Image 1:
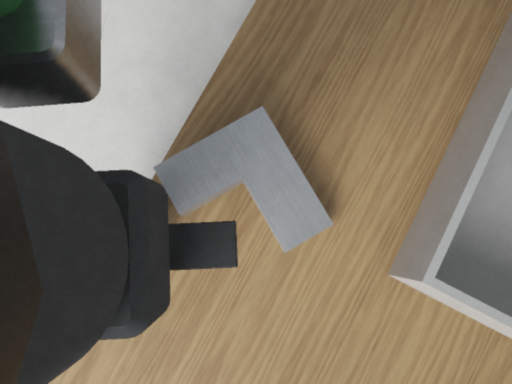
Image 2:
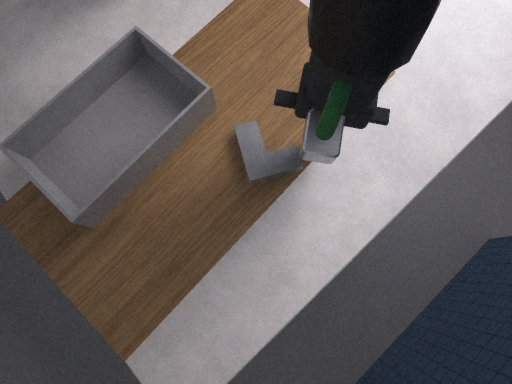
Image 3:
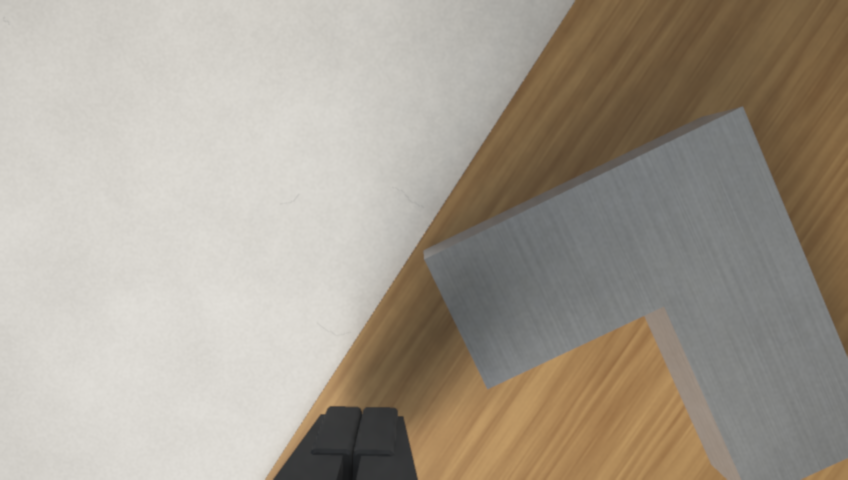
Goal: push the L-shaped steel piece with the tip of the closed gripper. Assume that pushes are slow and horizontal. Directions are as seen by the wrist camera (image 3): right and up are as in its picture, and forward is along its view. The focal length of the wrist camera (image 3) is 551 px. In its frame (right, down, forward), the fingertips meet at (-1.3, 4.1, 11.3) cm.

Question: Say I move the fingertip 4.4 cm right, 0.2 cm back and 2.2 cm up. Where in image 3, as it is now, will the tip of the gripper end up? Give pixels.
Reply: (577, 334)

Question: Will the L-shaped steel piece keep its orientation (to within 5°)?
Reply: Yes

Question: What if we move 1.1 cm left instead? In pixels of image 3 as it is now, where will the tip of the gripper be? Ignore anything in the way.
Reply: (308, 439)

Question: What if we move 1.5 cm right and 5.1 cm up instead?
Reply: (433, 193)

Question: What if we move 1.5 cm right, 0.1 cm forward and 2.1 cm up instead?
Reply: (433, 335)

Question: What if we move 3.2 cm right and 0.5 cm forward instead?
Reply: (512, 430)
